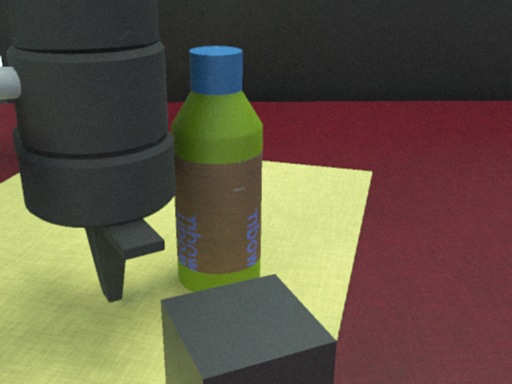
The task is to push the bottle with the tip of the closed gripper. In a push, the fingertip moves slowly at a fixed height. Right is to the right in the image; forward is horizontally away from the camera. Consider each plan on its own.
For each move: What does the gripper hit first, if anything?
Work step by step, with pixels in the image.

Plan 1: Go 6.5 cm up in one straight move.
Path of the gripper's tip: [112, 297] to [102, 191]
Height above the table: 0.5 cm to 7.0 cm
Nothing is in the way.
Answer: Nothing

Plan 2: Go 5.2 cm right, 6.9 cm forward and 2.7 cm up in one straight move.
Path of the gripper's tip: [112, 297] to [212, 204]
Height above the table: 0.5 cm to 3.2 cm
After 0.6 cm, the body of the gripper hits the bottle at [177, 174].
Answer: The bottle

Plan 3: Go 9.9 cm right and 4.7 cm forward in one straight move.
Path of the gripper's tip: [112, 297] to [285, 257]
Height above the table: 0.5 cm to 0.5 cm
After 0.4 cm, the body of the gripper hits the bottle at [175, 131].
Answer: The bottle

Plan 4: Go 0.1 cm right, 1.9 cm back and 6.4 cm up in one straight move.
Path of the gripper's tip: [112, 297] to [95, 208]
Height above the table: 0.5 cm to 6.9 cm
Nothing is in the way.
Answer: Nothing

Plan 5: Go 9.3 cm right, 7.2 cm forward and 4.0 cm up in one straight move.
Path of the gripper's tip: [112, 297] to [275, 184]
Height above the table: 0.5 cm to 4.5 cm
After 0.6 cm, the body of the gripper hits the bottle at [175, 131].
Answer: The bottle
